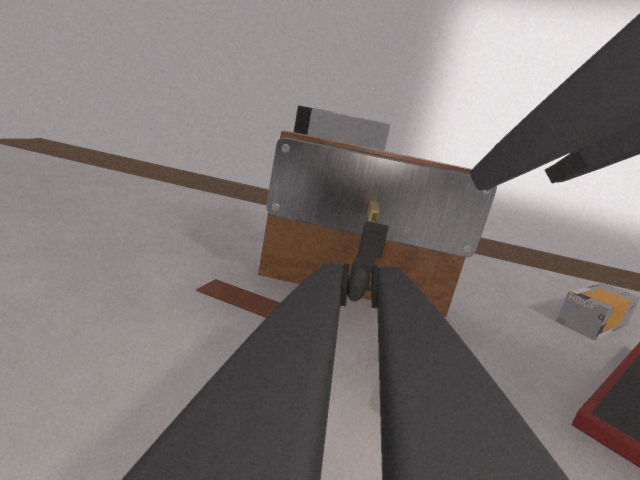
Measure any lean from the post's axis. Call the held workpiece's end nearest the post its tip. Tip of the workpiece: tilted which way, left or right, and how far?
8° to the right
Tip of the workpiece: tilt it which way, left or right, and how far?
8° to the left
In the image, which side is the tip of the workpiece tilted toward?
Right
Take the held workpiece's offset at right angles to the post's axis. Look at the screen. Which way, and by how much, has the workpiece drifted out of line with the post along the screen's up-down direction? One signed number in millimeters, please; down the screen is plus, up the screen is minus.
+6.0 mm
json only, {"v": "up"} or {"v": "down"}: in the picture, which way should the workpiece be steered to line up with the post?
{"v": "up"}
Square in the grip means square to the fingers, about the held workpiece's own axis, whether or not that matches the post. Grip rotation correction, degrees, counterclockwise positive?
+8°
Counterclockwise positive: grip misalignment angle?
-8°
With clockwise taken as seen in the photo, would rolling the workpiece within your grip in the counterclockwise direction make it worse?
No
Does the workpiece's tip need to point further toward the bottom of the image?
Yes
